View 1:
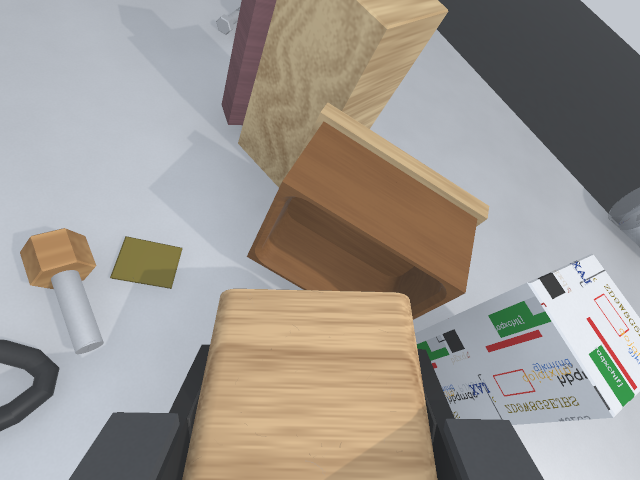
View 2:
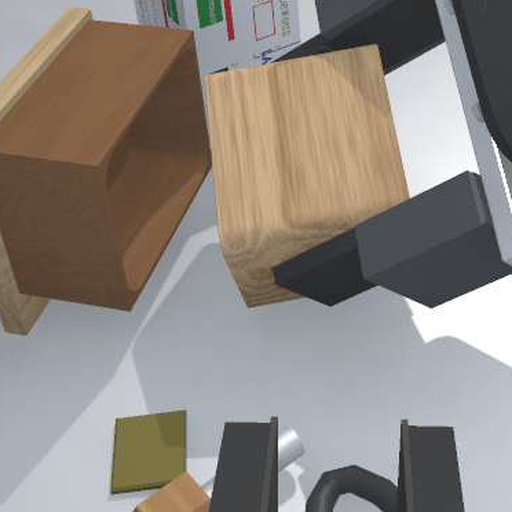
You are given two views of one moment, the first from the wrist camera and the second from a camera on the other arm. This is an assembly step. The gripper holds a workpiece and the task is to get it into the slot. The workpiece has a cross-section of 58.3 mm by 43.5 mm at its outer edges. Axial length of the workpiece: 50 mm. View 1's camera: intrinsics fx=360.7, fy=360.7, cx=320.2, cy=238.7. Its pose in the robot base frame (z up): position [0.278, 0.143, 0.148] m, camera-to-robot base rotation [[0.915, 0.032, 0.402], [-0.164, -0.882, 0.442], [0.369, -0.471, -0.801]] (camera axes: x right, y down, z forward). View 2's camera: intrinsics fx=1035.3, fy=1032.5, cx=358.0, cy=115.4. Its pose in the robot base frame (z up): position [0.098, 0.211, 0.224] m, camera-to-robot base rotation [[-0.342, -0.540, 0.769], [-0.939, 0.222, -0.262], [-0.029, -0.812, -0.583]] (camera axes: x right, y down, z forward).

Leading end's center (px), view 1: (314, 321)
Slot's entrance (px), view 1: (341, 272)
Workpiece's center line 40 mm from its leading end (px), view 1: (311, 456)
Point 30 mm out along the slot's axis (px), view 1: (309, 346)
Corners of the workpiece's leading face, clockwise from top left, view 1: (216, 287), (413, 292), (388, 347), (239, 343)
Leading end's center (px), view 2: (227, 191)
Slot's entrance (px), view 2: (163, 165)
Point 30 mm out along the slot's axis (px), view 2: (262, 178)
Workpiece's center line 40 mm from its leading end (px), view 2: (364, 166)
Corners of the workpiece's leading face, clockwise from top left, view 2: (203, 66), (232, 146), (250, 314), (219, 249)
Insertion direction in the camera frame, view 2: [-0.97, -0.11, 0.21]
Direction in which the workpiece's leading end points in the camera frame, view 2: [-0.98, 0.18, -0.01]
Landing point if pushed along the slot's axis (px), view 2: (165, 183)
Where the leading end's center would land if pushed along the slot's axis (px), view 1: (333, 278)

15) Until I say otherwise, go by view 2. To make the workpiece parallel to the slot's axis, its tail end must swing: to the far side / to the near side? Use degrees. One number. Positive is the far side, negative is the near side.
-11

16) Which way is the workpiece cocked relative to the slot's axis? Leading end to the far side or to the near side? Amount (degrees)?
Near side, 11°

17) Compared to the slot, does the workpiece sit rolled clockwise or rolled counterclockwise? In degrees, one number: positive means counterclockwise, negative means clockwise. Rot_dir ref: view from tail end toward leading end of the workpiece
+22

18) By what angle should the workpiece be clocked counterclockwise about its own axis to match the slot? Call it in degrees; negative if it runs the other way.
-22

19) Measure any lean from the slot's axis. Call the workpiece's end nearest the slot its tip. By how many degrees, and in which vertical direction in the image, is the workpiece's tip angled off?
18° down

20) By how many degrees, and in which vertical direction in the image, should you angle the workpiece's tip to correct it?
18° up

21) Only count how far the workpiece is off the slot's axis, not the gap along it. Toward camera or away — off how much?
4.0 mm away from the camera.
